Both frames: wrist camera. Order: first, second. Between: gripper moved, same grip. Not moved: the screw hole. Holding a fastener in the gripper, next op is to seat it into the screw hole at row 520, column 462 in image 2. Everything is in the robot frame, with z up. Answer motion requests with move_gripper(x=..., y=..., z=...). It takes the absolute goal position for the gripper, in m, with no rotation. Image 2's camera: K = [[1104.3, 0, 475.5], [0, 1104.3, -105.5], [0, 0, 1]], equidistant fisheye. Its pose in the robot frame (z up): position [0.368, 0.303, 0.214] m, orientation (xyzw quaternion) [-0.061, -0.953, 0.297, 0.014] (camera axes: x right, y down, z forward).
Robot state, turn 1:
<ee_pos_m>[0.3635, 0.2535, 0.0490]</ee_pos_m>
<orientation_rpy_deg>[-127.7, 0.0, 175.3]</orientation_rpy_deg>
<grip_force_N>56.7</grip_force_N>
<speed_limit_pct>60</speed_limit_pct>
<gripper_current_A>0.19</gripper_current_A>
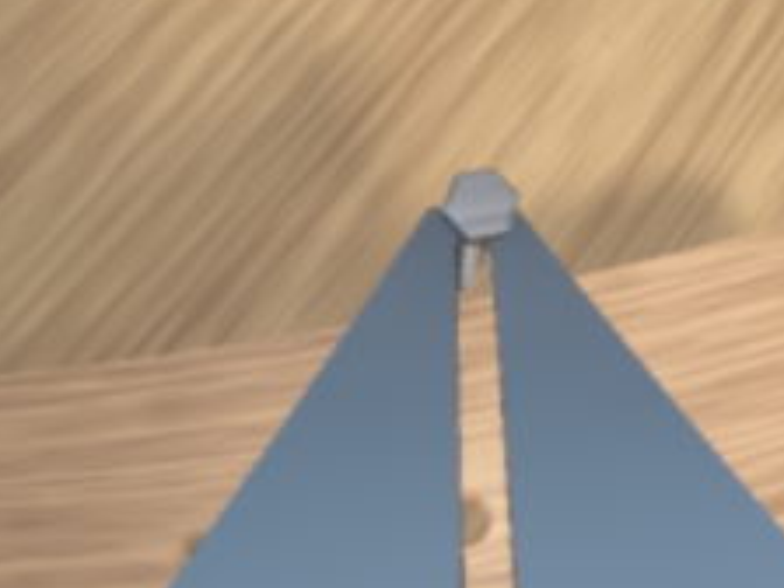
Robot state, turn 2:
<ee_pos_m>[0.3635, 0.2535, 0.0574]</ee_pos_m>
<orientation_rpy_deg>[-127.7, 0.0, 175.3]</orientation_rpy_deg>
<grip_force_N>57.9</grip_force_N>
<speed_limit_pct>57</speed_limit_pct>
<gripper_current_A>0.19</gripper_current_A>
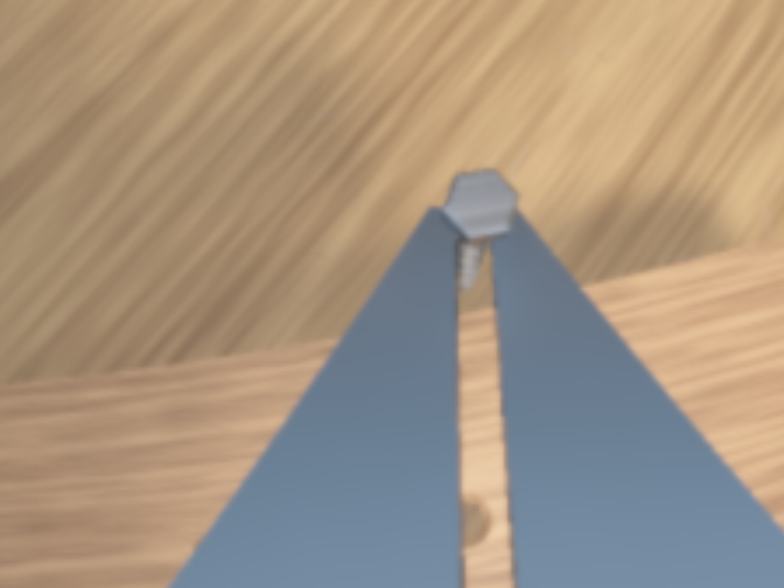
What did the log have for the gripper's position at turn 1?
[0.3635, 0.2535, 0.0490]
